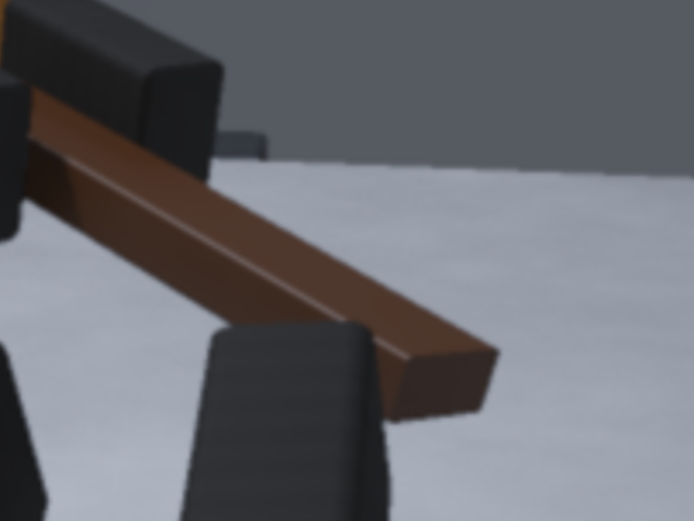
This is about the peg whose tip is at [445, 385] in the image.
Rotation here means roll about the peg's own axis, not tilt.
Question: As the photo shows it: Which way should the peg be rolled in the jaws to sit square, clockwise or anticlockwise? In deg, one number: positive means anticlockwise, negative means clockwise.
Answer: 8.6
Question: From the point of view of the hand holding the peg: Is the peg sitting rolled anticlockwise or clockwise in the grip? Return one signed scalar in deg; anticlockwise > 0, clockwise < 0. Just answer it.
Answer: 8.6
